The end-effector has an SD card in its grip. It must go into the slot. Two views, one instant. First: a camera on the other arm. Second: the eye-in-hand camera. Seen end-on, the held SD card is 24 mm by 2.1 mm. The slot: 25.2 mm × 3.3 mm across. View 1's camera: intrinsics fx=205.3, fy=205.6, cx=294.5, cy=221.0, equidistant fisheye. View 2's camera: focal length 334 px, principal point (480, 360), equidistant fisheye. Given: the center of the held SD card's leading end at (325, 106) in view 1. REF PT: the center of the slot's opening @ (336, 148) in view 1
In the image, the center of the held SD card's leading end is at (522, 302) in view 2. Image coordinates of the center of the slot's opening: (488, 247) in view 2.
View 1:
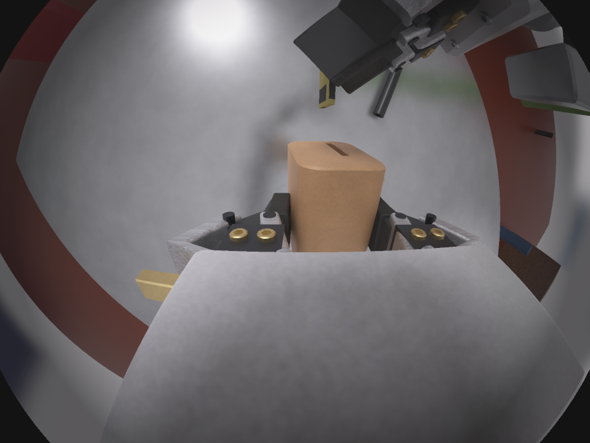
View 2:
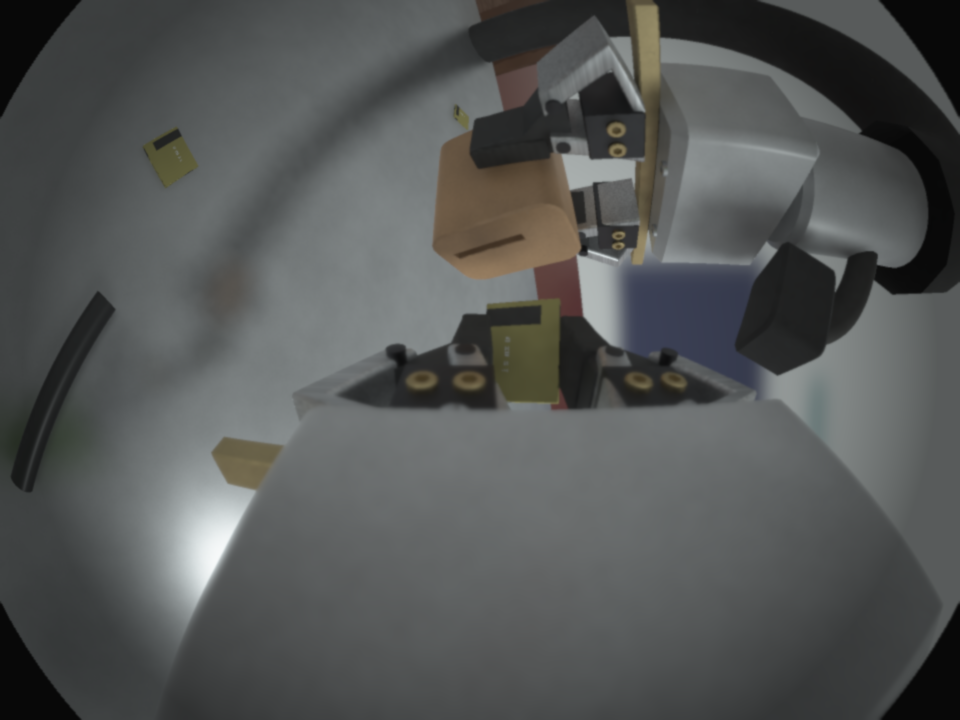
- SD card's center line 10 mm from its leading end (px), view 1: (326, 82)
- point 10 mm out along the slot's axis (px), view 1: (337, 126)
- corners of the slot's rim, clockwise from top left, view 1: (325, 142), (331, 143), (350, 155), (342, 155)
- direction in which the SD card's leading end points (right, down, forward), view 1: [-0.01, 0.88, 0.47]
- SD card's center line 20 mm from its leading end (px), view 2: (520, 363)
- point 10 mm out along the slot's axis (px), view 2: (488, 272)
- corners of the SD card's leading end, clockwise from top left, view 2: (486, 303), (559, 298), (560, 300), (489, 305)
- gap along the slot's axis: 18.7 mm
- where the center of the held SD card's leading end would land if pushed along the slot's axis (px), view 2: (519, 252)
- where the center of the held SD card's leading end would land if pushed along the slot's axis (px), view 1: (323, 152)

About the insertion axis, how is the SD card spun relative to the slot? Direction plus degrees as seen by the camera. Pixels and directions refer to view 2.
CW 7°

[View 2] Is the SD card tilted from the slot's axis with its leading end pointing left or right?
right

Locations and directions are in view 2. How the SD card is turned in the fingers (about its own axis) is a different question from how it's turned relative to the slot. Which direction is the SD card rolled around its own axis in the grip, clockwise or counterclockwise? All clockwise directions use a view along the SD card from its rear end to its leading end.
counterclockwise

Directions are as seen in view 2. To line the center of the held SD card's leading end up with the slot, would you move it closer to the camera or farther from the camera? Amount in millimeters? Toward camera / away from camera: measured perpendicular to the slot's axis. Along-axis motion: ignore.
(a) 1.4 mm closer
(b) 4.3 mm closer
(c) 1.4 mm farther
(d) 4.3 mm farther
b

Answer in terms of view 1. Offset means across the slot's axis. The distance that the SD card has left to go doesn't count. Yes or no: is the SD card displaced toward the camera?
Yes

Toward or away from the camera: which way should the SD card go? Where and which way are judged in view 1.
Away from the camera
